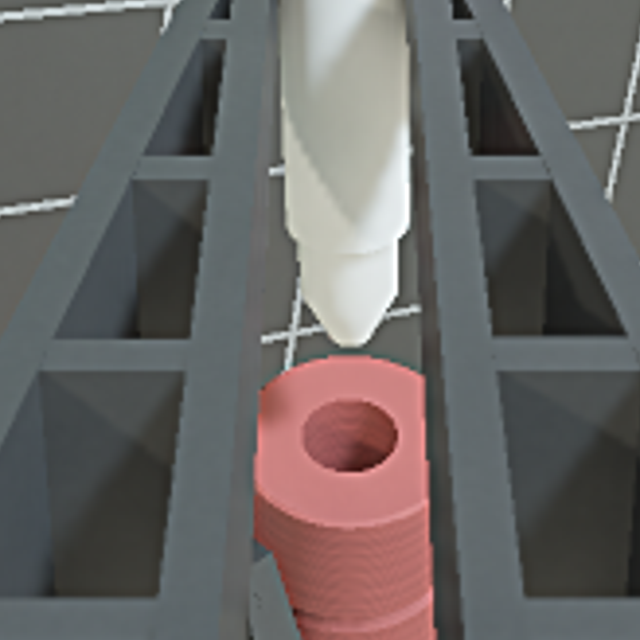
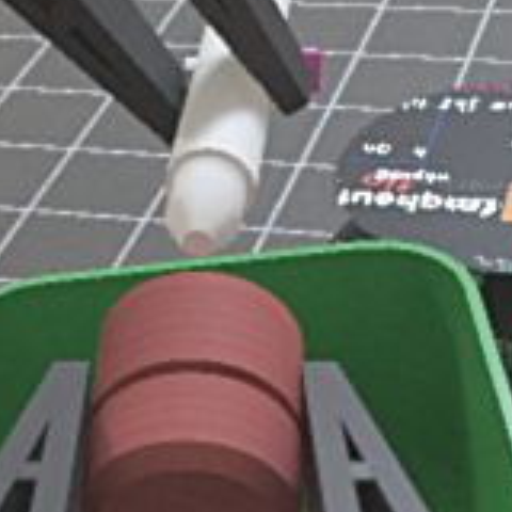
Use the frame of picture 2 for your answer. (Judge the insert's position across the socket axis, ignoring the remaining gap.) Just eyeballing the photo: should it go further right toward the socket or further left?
It should go further right.
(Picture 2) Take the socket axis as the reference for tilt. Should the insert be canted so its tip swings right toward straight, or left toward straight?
Right
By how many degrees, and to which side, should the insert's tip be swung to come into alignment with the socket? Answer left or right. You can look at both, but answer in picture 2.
5 degrees, right
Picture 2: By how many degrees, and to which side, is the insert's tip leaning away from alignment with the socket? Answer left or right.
5 degrees, left
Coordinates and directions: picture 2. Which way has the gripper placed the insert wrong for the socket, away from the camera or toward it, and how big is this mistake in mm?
Toward the camera, 1 mm.
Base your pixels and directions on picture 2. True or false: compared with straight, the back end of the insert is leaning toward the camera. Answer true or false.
false
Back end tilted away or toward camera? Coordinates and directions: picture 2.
away
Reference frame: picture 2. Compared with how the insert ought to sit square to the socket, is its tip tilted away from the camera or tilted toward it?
Toward it
